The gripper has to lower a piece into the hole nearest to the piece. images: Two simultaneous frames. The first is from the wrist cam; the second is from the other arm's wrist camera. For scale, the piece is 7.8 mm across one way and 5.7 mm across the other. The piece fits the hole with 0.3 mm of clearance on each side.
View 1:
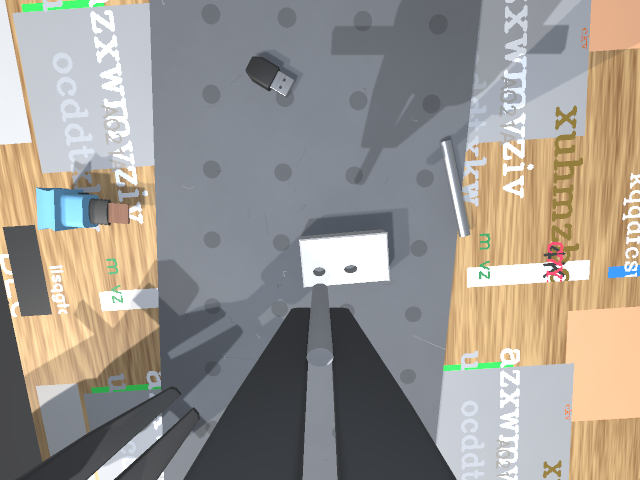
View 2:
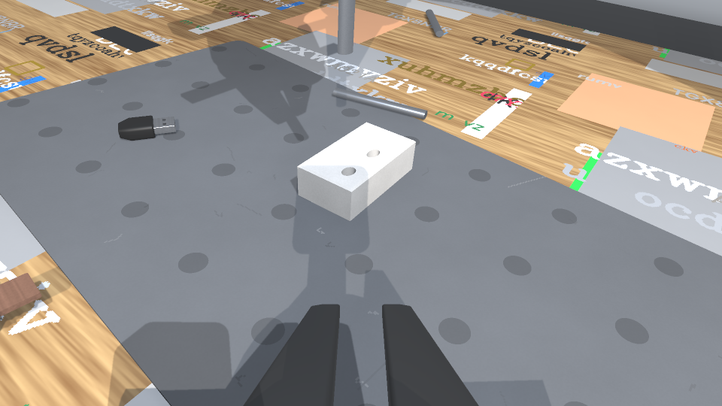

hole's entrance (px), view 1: (319, 271)
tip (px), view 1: (320, 288)
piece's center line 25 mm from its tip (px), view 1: (320, 306)
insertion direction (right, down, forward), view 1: [0.00, -0.14, 0.99]
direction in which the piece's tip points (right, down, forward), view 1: [0.00, -0.14, 0.99]
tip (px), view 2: (345, 51)
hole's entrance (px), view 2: (348, 171)
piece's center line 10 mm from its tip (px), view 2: (346, 28)
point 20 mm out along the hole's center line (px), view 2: (350, 135)
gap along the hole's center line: 58 mm
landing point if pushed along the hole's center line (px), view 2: (341, 166)
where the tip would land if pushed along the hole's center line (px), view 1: (320, 263)
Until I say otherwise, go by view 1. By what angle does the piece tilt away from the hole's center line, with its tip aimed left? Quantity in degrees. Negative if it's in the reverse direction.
0.0
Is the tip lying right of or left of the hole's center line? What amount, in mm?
0 mm
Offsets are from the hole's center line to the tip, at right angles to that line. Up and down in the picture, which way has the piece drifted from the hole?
Up
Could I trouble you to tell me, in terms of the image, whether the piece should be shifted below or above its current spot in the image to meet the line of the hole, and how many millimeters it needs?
Below, 5 mm
